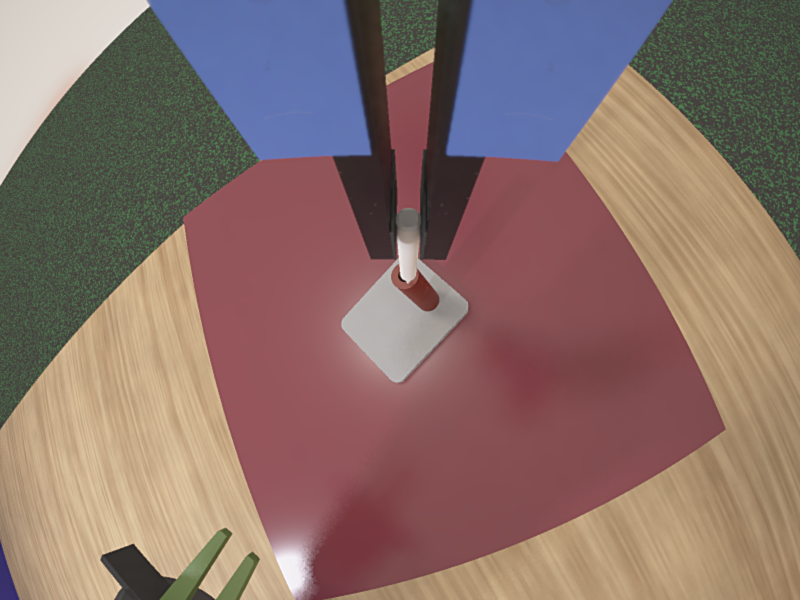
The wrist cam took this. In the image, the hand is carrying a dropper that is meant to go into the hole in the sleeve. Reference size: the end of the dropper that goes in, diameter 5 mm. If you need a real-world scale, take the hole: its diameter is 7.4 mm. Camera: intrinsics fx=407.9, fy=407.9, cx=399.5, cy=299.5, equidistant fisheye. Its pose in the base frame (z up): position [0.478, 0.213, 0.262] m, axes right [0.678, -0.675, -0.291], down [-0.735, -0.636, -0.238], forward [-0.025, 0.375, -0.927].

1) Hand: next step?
Tilt the dropper's tail end 16° to the left and 6° toward the top of the picture, pivoting on its tip. Shift the dropper 2 mm to the left and 5 mm toward the top of the picture. Then guide it straight in.
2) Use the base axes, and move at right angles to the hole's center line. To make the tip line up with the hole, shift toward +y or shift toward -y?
+y
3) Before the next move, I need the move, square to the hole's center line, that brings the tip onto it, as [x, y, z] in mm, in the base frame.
[1.6, 5.0, 0.0]
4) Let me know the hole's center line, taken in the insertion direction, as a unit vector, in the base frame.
[0.00, 0.00, -1.00]
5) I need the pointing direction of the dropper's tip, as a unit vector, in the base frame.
[-0.11, 0.27, -0.96]
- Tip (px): (408, 282)
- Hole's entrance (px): (404, 275)
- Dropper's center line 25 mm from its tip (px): (408, 273)
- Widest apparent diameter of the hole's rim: 14 px
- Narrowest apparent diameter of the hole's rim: 12 px
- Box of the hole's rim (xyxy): [398, 268, 411, 281]
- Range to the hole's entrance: 21.9 cm
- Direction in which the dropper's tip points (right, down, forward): [0.02, 0.14, 0.99]
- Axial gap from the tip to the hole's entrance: 1 mm
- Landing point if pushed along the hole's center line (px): (408, 283)
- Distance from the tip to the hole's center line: 5 mm
